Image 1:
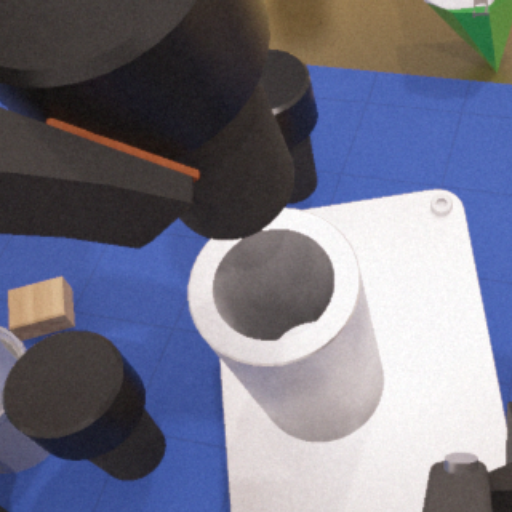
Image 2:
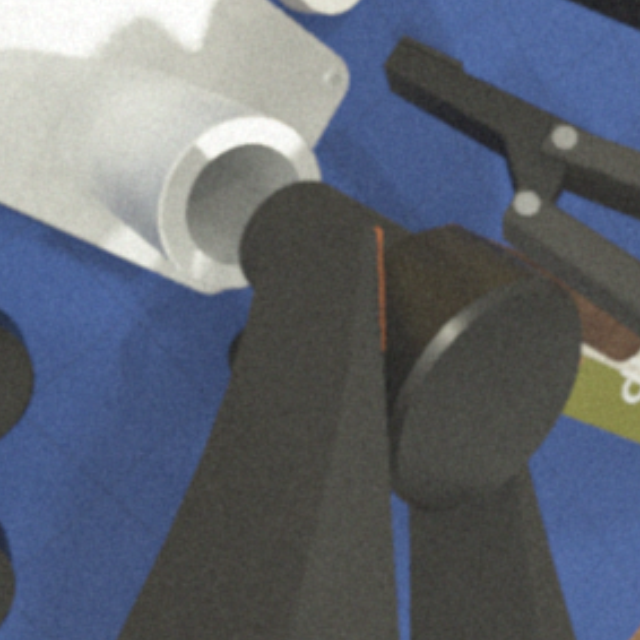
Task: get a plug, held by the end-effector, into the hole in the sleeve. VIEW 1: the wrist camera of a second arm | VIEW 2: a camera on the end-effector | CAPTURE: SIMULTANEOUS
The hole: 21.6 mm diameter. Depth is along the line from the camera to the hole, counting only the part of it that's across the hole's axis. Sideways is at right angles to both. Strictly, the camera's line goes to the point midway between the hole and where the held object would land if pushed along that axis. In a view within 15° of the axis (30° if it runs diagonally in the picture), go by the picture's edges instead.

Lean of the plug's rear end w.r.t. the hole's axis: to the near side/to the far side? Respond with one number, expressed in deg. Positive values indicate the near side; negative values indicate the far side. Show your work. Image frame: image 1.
If it were straight, the plug would be seen about 38° from end-on
It's seen about 36° from end-on
Its rear end leans 38 - 36 = 2° to the near side, so its tip points to the far side
So: +2
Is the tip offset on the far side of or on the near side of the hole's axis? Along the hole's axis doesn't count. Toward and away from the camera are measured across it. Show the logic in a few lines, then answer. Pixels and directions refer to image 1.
Image 1: tip at (232, 182), hole at (273, 283)
Image 2: tip at (296, 239), hole at (246, 204)
Let g be the gap along the axis, d the offset away from image 1's camera, and s the offset to the right in image 1
s ≈ 1.1 mm
In image 1 it looks 15.4 mm out along the axis: 0.5 g + 0.87 d - 0.01 s = 15.4
In image 2 it looks 8.7 mm out along the axis: 0.55 g - 0.79 d - 0.28 s = 8.7
Solving: g = 22.9 mm, d = 4.5 mm
So: far side
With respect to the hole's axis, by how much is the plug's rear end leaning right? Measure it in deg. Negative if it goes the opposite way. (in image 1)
-6
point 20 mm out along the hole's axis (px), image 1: (243, 220)
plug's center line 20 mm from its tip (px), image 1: (172, 95)
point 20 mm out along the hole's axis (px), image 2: (308, 242)
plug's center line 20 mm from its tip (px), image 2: (377, 305)
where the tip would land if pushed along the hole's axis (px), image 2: (223, 194)
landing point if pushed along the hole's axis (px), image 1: (269, 259)
